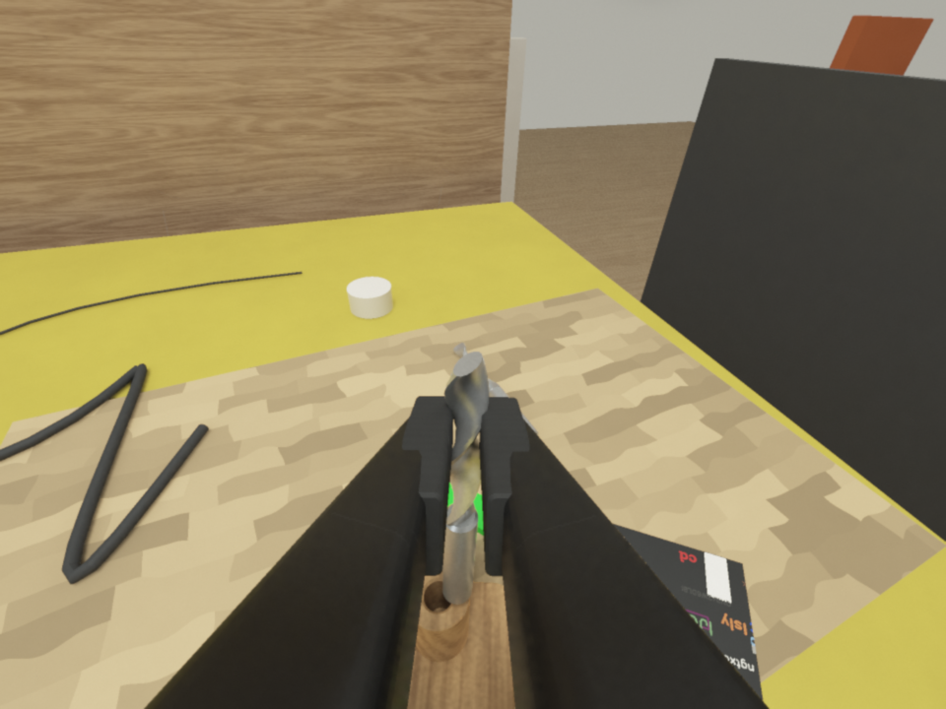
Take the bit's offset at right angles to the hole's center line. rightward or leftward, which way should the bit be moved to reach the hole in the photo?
leftward
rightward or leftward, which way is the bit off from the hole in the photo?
rightward
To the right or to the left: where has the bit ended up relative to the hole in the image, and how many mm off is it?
To the right, 6.3 mm
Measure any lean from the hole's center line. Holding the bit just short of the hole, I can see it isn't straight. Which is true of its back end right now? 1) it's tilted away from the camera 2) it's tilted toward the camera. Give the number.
1
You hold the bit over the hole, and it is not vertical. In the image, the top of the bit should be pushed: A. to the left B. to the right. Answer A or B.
A
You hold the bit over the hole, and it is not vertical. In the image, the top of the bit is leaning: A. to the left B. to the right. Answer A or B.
B
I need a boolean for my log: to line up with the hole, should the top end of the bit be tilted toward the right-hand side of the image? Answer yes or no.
no
